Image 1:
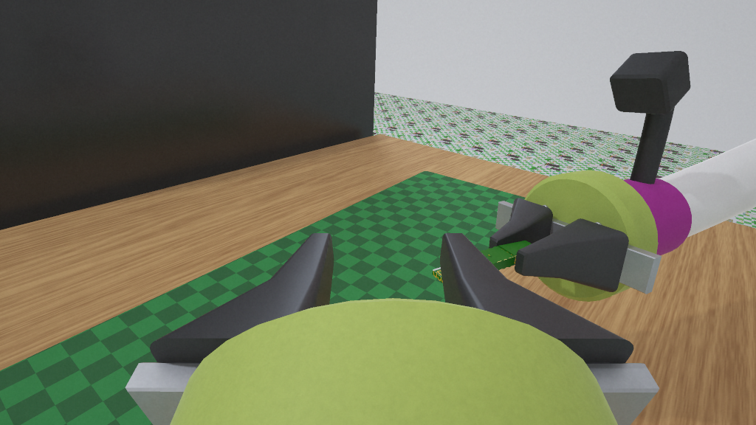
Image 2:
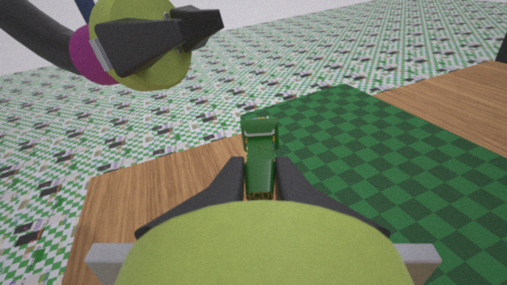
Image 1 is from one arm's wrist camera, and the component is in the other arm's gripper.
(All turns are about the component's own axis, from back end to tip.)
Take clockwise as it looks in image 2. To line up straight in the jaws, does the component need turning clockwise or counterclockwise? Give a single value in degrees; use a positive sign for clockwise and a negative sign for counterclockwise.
5
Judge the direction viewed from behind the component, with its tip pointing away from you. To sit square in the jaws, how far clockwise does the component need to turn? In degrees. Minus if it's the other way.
5
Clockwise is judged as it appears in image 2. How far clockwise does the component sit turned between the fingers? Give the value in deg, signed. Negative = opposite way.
-5
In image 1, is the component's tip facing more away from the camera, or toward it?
toward
